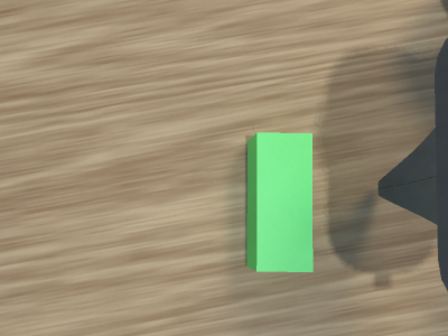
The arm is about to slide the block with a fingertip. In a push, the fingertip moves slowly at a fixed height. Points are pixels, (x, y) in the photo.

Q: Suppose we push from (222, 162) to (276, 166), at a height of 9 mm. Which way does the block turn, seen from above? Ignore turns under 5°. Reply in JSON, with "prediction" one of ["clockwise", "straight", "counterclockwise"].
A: {"prediction": "clockwise"}
